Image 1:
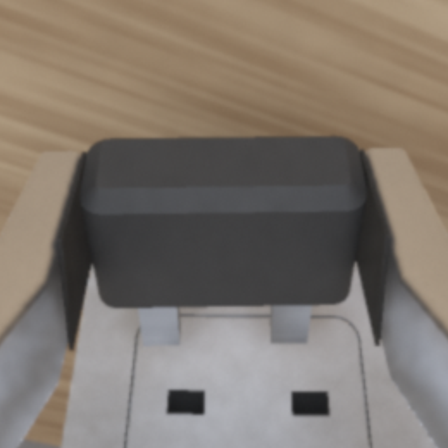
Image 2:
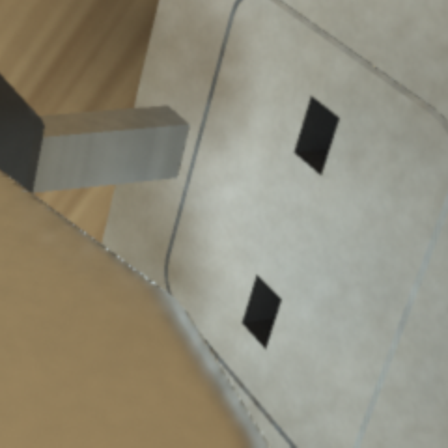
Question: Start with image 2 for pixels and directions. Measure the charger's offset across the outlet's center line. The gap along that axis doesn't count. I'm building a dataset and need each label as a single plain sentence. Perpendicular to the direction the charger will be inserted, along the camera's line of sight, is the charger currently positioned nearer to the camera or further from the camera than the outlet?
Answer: It is positioned further from the camera.
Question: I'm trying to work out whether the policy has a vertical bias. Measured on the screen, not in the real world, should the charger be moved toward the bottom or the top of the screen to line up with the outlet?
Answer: Bottom
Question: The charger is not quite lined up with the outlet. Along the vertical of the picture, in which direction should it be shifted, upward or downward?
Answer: Downward
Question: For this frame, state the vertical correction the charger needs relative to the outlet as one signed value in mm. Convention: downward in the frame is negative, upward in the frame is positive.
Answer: -1.3 mm
